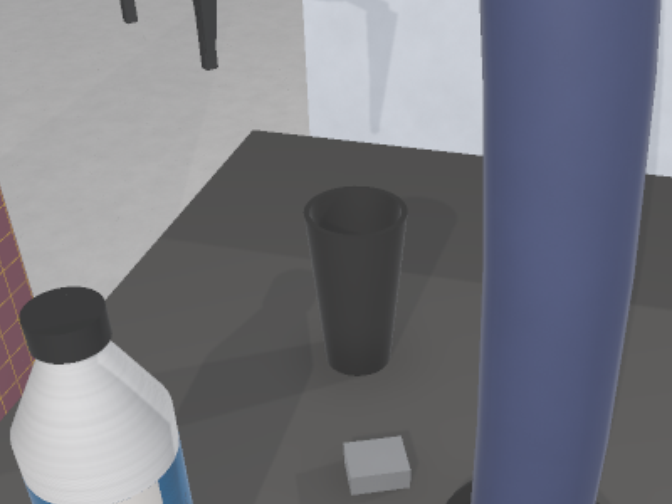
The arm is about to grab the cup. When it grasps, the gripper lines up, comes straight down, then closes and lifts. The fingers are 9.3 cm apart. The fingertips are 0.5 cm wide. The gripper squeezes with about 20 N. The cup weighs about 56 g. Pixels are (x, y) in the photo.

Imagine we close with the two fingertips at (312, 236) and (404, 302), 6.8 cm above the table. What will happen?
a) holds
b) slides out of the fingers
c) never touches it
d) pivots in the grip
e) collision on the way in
a
